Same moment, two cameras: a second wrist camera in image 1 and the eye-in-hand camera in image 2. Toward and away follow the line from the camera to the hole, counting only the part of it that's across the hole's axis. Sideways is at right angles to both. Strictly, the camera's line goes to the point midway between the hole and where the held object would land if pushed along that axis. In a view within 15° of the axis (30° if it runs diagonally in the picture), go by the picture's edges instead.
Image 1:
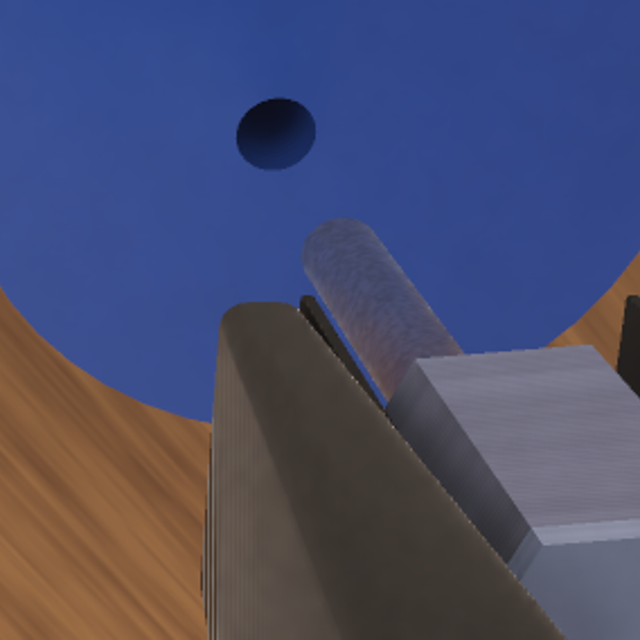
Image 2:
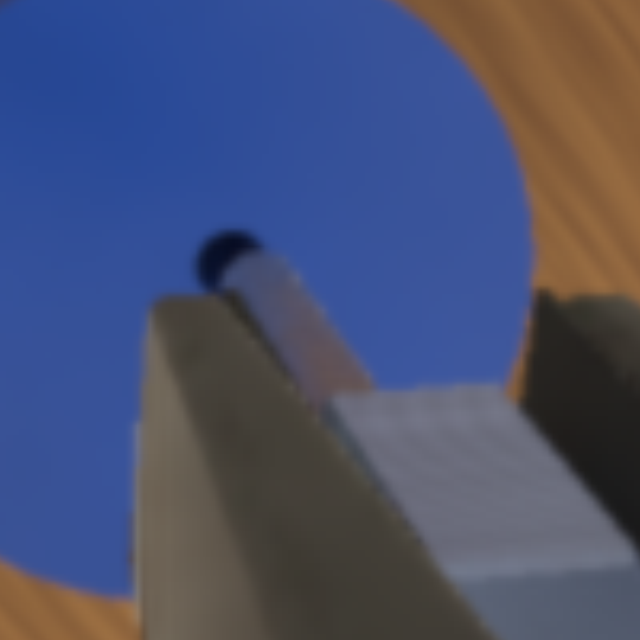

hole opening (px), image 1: (276, 134)
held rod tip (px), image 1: (340, 253)
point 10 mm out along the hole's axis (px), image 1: (315, 204)
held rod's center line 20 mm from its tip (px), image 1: (450, 413)
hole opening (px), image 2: (231, 265)
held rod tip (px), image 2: (259, 285)
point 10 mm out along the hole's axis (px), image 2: (273, 317)
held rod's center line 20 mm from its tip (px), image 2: (362, 443)
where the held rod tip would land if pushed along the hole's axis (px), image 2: (212, 228)
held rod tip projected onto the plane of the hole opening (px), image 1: (294, 171)
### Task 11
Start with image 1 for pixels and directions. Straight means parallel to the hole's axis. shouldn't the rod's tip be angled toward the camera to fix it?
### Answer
yes
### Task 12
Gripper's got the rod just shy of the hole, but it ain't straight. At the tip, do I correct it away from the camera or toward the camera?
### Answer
Toward
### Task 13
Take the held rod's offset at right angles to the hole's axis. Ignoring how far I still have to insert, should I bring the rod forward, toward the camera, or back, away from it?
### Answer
I should bring it forward.
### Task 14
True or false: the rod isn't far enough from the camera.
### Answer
False
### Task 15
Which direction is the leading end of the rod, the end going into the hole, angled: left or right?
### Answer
left
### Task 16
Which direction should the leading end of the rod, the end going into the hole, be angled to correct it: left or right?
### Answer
right
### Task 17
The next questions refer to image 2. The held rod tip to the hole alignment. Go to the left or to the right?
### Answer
right
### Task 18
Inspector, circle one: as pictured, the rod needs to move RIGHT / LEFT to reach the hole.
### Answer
Right
